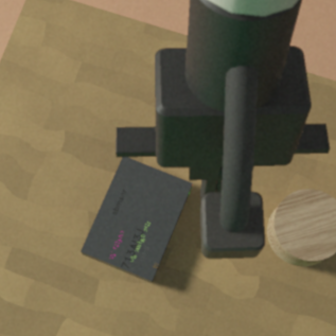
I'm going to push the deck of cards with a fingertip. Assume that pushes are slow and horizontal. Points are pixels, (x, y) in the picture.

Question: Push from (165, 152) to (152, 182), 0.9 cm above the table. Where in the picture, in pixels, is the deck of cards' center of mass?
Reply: (137, 219)

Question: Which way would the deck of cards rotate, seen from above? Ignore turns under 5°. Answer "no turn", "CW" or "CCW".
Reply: no turn
